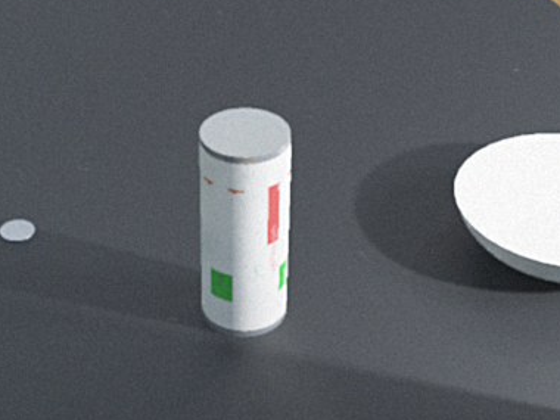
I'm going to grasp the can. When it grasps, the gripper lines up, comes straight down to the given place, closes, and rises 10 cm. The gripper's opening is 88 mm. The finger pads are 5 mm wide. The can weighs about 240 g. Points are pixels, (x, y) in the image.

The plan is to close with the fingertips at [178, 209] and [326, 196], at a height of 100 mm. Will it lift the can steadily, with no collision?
No.
